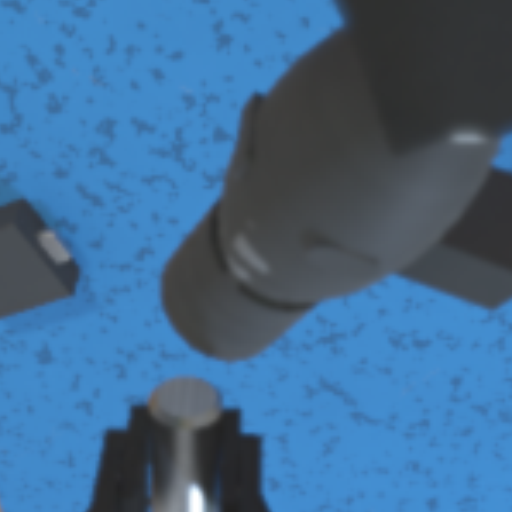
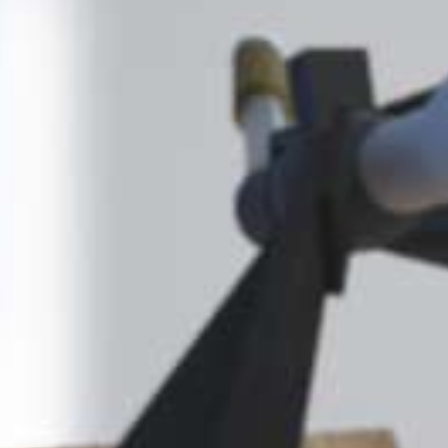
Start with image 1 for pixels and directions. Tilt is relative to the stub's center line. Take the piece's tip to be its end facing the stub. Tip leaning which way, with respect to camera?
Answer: Away from the camera.
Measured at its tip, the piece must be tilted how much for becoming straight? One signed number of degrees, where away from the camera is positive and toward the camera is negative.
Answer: -25°
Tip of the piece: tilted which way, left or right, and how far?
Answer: 22° to the left
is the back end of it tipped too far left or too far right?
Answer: right
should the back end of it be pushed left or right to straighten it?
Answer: left
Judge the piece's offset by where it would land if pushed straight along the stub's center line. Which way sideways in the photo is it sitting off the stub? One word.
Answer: right
